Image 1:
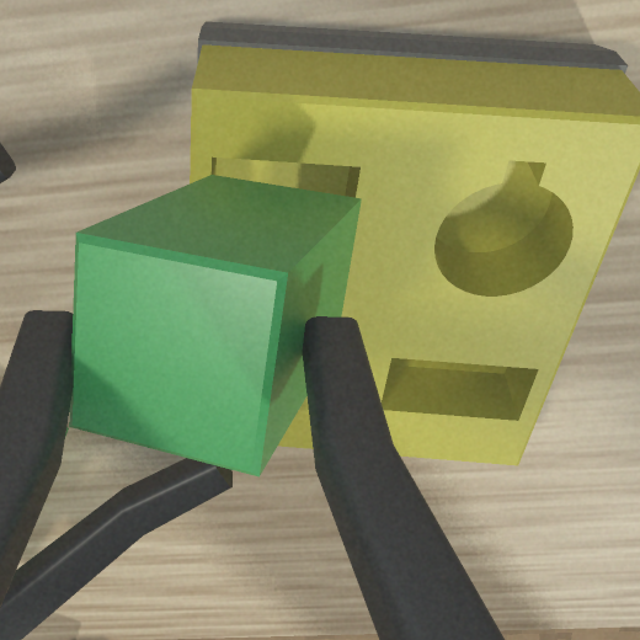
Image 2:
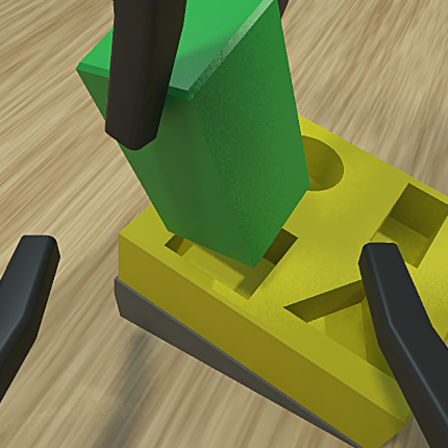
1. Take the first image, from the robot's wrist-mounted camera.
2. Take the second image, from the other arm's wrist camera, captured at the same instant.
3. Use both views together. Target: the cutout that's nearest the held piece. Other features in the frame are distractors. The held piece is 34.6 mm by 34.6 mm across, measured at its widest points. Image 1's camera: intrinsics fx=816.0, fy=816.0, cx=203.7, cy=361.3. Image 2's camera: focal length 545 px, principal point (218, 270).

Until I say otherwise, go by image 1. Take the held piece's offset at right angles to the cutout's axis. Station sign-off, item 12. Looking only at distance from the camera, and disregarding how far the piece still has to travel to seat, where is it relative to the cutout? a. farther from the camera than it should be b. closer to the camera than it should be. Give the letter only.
b
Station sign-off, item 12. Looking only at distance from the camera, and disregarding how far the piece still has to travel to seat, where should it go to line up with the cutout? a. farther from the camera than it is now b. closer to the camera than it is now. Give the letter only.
a
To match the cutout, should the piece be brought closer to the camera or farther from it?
Farther
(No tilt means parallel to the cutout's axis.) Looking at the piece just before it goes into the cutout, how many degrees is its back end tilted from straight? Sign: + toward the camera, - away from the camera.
+19°
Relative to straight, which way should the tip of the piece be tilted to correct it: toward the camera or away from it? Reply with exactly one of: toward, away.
toward
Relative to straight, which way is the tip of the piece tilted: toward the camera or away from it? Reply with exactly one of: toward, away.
away
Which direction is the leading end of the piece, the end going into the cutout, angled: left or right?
right
